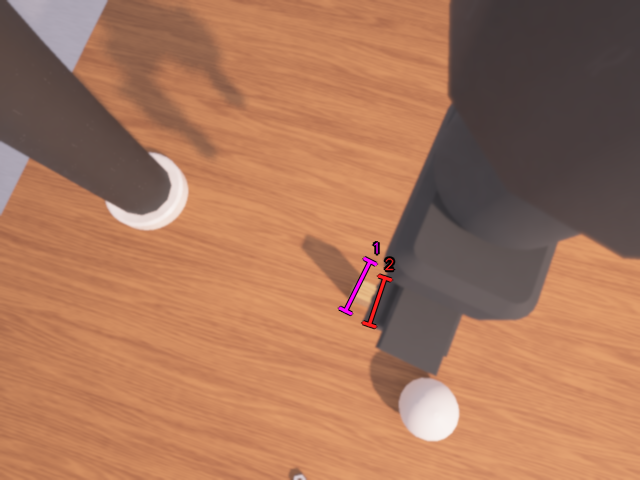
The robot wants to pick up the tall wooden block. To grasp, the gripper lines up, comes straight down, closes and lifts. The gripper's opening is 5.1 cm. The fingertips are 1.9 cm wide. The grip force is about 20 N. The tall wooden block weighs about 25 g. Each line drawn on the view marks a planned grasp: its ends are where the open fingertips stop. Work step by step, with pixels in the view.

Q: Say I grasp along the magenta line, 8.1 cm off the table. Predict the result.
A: Open fingertips: (345, 310) and (370, 261)
Way in: clear.
Between the pads: nothing. They close 1.0 cm short of it.
Answer: The fingers miss it, and close on air.
